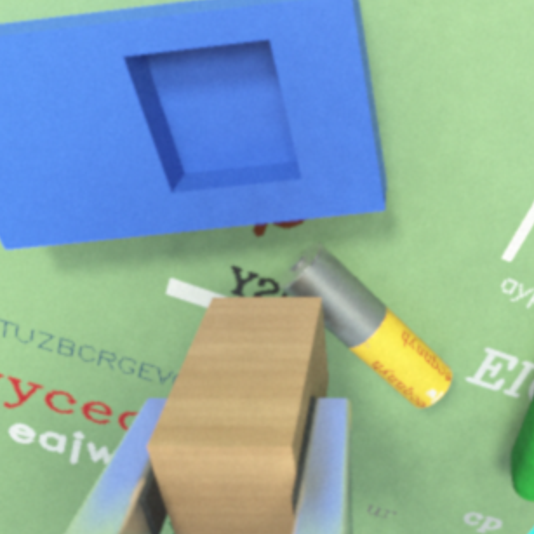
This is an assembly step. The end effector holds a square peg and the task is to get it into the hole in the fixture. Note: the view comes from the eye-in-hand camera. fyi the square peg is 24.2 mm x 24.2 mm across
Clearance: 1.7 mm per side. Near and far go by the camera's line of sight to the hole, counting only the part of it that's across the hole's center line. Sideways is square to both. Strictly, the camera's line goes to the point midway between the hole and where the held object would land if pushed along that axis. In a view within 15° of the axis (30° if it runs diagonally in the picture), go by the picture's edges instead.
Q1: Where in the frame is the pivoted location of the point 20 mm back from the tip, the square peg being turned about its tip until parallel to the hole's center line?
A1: (257, 399)
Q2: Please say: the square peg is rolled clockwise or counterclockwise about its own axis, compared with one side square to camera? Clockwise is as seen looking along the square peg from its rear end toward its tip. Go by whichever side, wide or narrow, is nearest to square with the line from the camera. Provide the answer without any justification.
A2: counterclockwise
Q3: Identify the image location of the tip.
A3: (273, 340)
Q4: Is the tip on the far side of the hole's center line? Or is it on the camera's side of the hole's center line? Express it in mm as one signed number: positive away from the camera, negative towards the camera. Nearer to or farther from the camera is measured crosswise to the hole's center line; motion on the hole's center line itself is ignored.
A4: 42.3
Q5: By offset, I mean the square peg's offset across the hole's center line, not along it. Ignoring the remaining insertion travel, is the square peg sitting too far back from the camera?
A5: Yes.
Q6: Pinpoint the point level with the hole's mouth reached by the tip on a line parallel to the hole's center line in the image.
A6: (277, 327)
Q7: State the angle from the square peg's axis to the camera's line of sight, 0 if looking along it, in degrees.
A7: 39.1
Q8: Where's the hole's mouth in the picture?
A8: (217, 121)
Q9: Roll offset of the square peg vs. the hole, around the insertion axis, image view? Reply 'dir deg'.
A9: cw 7.0
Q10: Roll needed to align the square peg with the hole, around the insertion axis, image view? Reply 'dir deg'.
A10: ccw 7.0
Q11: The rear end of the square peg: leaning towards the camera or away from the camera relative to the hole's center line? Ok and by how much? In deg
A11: 0.0°
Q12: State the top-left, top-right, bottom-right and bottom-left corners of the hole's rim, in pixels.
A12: (122, 56), (269, 39), (301, 179), (171, 193)
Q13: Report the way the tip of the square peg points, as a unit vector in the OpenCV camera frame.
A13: [-0.01, -0.58, 0.82]
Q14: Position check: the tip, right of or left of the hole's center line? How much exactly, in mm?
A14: 27.8 mm right
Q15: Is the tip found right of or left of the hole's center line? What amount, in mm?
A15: 27.8 mm right
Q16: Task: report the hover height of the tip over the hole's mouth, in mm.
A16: 5.0
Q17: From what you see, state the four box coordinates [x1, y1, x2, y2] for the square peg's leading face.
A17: [212, 297, 329, 380]
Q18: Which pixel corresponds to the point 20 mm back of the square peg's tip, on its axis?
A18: (257, 399)
